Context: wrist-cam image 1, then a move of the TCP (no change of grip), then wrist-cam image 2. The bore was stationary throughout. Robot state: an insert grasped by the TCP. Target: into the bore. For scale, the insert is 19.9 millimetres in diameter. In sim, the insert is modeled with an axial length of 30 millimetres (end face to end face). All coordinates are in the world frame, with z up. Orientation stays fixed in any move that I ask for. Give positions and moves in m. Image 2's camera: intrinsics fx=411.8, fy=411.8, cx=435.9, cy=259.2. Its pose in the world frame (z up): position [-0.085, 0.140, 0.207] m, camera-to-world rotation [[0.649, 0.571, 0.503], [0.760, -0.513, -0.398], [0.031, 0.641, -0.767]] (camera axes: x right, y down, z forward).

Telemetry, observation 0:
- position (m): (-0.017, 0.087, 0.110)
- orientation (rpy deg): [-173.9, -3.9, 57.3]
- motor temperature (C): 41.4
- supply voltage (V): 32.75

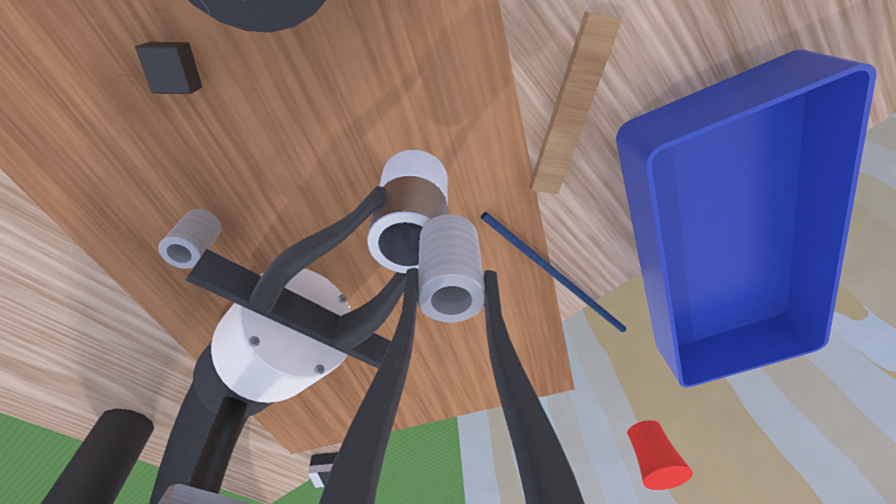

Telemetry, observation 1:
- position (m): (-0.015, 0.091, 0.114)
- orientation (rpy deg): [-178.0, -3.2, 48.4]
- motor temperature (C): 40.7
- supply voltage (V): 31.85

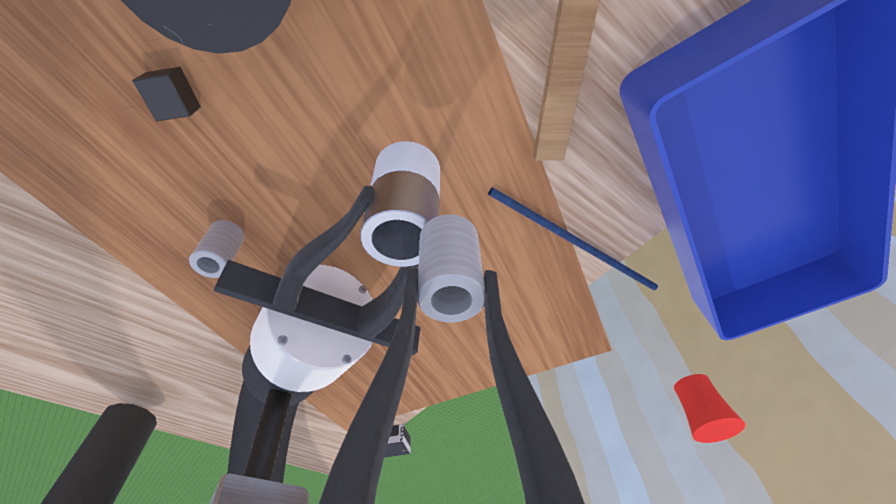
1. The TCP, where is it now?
(-0.015, 0.091, 0.114)
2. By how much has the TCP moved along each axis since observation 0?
(0.002, 0.004, 0.004)
